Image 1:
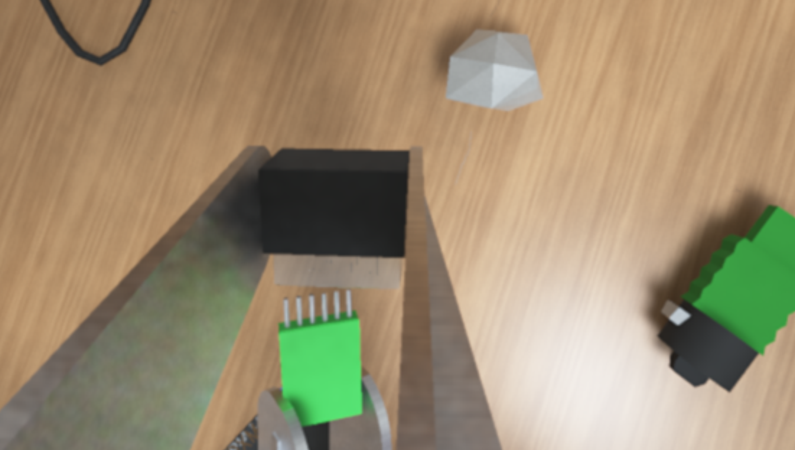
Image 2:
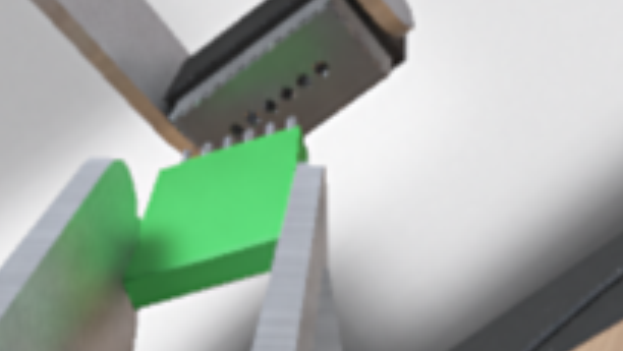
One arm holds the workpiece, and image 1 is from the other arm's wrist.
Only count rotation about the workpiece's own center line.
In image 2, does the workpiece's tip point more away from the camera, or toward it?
away
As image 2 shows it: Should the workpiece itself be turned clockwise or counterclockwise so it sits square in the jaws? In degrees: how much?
clockwise, 19.1 degrees
